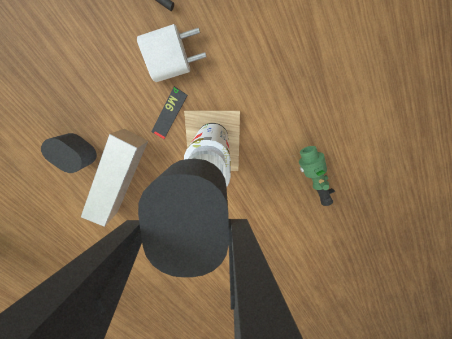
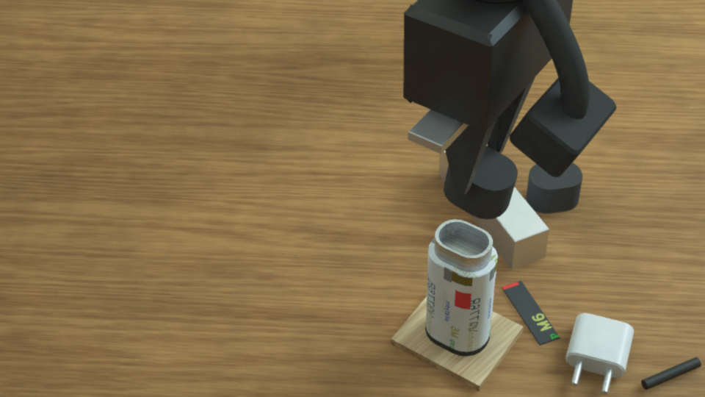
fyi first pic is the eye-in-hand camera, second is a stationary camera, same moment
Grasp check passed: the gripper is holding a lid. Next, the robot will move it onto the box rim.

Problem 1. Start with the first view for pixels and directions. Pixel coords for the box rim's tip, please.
(206, 176)
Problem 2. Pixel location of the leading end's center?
(195, 199)
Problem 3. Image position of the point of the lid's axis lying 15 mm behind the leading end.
(189, 215)
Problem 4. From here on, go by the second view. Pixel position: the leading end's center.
(476, 195)
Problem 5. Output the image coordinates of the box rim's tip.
(463, 238)
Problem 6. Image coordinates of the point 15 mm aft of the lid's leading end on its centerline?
(480, 178)
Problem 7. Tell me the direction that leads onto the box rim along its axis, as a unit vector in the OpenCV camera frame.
[0.03, 0.71, 0.70]
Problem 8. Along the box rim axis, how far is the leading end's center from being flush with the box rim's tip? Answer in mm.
37.7 mm
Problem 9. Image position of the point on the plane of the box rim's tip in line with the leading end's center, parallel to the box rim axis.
(472, 240)
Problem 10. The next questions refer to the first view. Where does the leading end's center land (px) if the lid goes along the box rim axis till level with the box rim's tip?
(203, 169)
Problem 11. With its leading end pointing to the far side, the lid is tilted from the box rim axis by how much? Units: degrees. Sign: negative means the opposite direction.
8
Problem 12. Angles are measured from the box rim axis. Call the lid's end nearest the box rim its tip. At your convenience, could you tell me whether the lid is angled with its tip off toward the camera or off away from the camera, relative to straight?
Away
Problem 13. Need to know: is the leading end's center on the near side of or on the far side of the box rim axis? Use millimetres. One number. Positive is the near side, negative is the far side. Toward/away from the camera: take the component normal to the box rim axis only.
4.8
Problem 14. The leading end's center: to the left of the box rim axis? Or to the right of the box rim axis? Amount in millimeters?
Left, 2.9 mm
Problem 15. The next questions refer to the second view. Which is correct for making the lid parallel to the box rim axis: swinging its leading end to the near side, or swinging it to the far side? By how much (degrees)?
Near side, 4 deg
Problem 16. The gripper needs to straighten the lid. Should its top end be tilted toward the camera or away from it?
away
